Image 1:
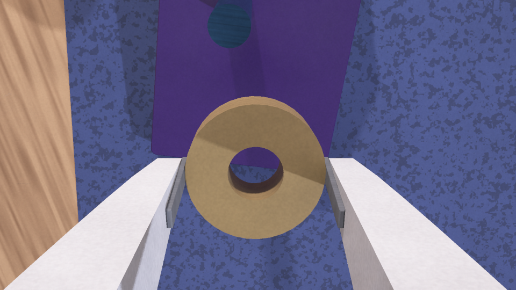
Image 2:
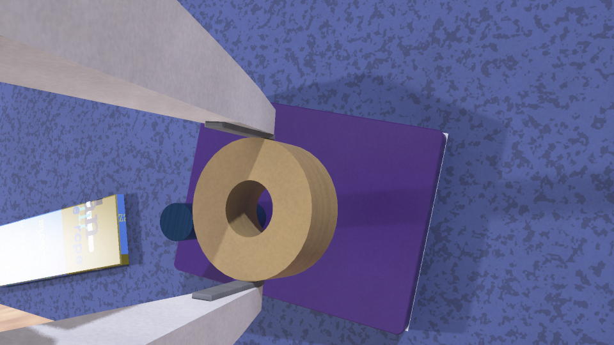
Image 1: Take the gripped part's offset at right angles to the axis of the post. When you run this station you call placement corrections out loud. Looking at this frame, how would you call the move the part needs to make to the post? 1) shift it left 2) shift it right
1
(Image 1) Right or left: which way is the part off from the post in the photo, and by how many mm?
Right, 9.6 mm
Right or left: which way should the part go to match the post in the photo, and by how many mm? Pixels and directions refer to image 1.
Left, 9.6 mm
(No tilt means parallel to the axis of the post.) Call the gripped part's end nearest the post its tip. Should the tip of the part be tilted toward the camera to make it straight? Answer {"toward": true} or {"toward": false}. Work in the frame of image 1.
{"toward": true}
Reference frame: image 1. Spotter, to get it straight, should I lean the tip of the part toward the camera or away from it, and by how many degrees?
Toward the camera, 9°
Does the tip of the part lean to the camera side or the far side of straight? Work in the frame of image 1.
It leans to the far side, by 9°.
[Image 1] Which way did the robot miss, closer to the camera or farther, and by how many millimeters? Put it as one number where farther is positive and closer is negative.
+34.3 mm
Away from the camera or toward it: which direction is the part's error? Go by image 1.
Away from the camera.
